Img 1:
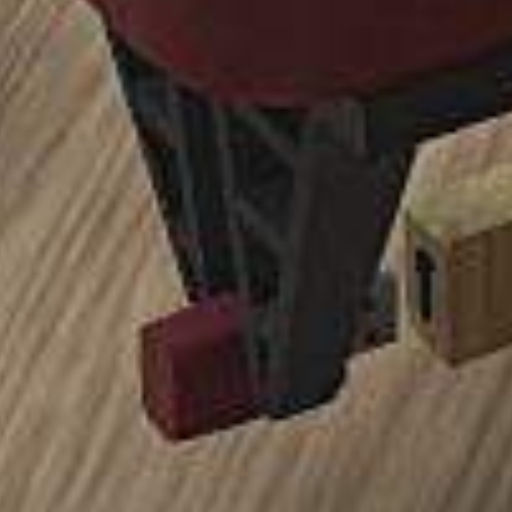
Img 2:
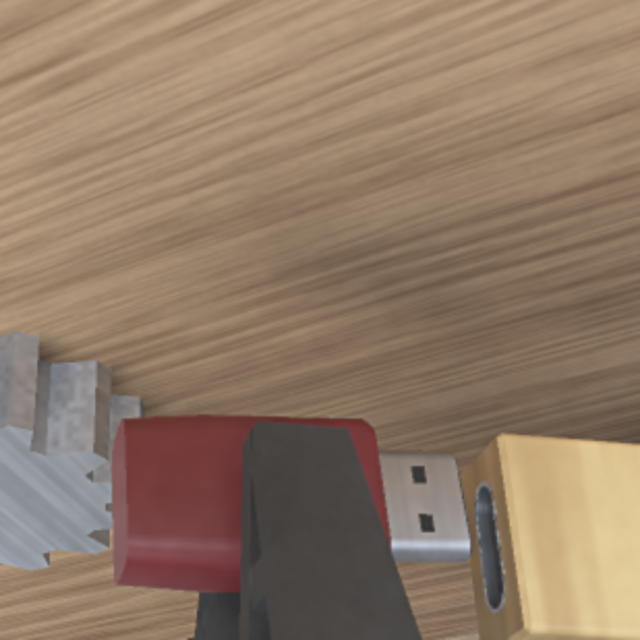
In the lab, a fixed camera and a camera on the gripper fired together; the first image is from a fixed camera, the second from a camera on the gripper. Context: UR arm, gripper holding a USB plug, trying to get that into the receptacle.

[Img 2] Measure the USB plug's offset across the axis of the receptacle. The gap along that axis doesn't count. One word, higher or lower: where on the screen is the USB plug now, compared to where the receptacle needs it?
higher

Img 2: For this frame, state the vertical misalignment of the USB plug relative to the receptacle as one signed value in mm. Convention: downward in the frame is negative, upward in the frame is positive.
+2.7 mm

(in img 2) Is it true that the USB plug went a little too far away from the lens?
No

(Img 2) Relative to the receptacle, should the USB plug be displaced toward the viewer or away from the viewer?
Away from the viewer

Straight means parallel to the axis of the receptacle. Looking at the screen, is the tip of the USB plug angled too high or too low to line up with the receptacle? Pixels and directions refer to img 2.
Too high

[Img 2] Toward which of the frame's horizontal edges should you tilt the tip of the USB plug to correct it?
Toward the bottom edge
